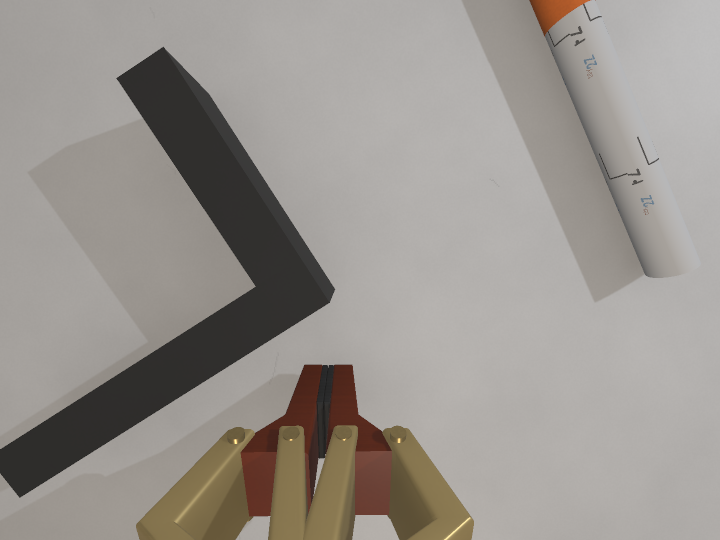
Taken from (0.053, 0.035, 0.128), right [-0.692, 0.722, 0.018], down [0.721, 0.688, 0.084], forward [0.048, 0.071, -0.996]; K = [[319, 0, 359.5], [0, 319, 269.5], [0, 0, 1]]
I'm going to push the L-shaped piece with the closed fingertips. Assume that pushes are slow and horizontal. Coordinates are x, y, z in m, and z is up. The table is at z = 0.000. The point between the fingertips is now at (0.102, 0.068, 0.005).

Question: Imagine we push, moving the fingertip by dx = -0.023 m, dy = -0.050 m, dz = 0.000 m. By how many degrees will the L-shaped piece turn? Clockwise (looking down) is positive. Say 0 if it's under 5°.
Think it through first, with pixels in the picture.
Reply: The push goes from (328, 390) to (275, 261).
In the picture, it goes mostly up.
The center of mass is at (199, 296). Projected to the push's height, it's at (211, 291).
The push's line passes right of the center of mass.
Pushing up, right of the center of mass, turns it counterclockwise.
Answer: -24

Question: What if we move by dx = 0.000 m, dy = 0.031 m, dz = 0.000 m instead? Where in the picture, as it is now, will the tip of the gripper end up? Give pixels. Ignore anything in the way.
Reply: (385, 441)

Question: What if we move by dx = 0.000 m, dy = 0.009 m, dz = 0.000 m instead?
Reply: (344, 404)

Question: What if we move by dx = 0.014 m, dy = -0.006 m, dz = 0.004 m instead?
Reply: (291, 410)

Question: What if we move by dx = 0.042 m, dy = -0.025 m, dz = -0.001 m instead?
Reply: (213, 420)
